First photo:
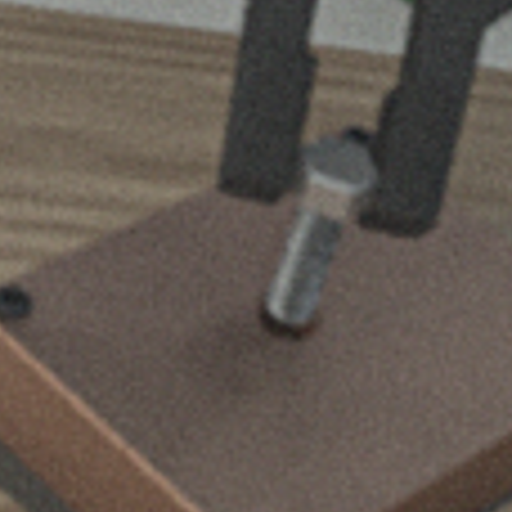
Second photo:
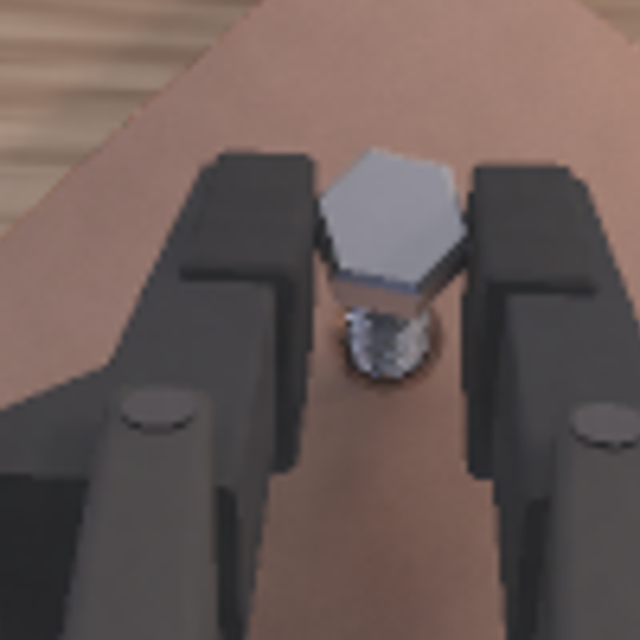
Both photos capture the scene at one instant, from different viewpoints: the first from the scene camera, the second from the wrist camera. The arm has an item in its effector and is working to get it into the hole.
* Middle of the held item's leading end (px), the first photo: [289, 307]
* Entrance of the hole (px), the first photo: [288, 315]
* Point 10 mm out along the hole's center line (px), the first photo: [303, 270]
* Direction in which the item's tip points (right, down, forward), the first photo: [-0.21, 0.82, 0.53]
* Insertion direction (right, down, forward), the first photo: [-0.21, 0.82, 0.53]
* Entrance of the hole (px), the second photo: [386, 337]
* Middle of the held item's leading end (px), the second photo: [387, 341]
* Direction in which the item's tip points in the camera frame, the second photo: [-0.09, 0.38, 0.92]
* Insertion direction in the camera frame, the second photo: [-0.09, 0.38, 0.92]
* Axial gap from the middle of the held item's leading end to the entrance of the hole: 1 mm
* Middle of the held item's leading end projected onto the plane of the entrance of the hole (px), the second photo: [386, 344]
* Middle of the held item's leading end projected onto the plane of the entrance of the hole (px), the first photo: [288, 312]
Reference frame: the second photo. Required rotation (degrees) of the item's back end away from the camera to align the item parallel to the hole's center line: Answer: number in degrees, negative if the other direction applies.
0
